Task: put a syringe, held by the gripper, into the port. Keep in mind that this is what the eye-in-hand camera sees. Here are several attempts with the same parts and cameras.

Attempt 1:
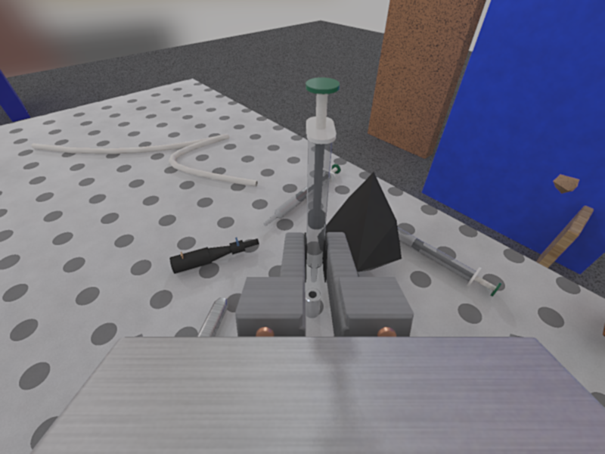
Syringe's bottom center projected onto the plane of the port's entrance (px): (313, 294)
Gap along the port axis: 15.0 mm

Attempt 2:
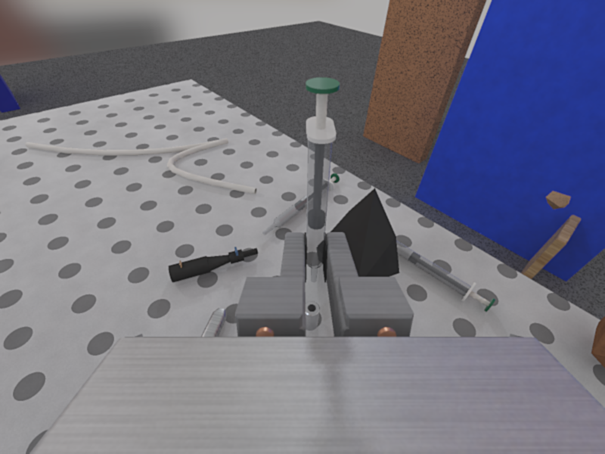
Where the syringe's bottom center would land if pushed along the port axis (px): (311, 300)
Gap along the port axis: 22.5 mm

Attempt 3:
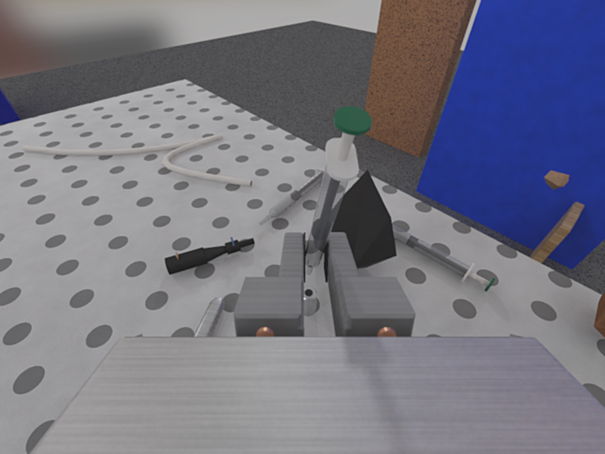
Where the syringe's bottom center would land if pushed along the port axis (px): (308, 286)
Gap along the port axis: 14.8 mm

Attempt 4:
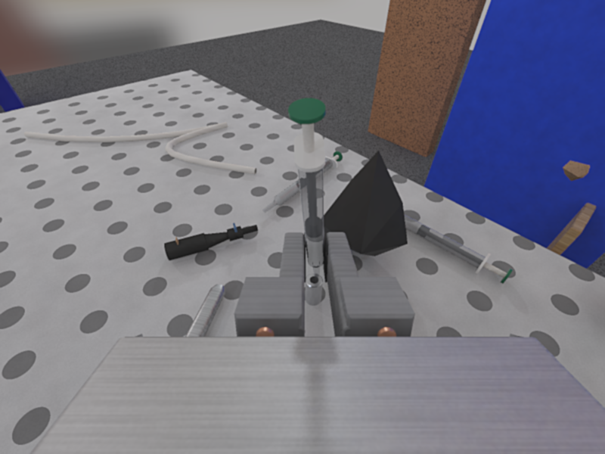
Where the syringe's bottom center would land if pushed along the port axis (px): (316, 274)
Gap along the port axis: 0.5 mm

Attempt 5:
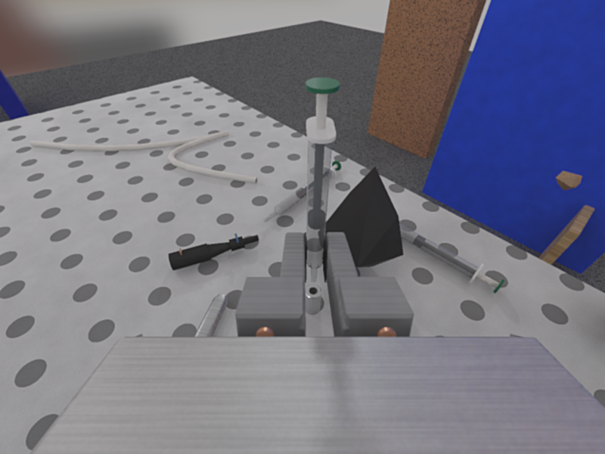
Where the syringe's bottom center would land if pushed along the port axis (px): (313, 290)
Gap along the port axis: 11.1 mm

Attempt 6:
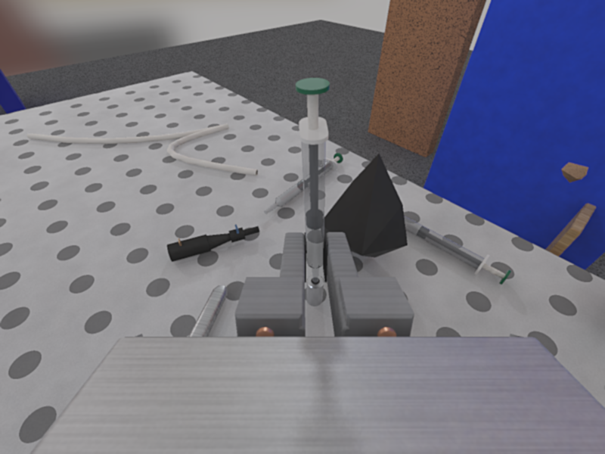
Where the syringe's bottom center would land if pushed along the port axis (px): (315, 283)
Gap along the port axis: 3.0 mm

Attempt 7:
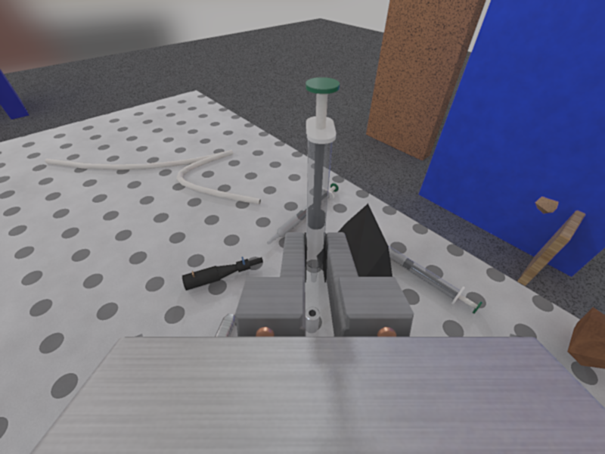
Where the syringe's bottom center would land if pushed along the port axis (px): (311, 315)
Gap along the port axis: 42.5 mm

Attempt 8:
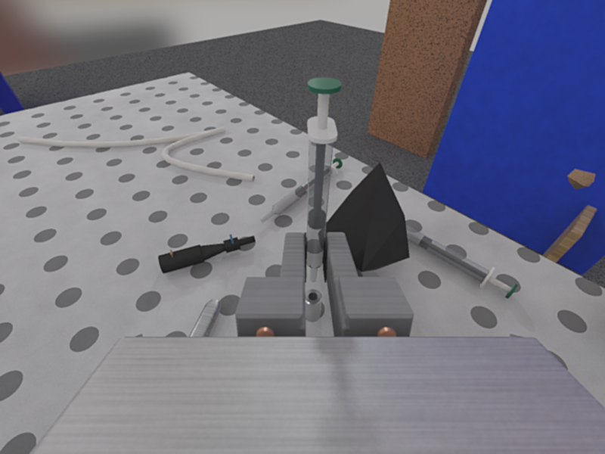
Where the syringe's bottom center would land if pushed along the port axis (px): (313, 282)
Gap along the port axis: 2.1 mm
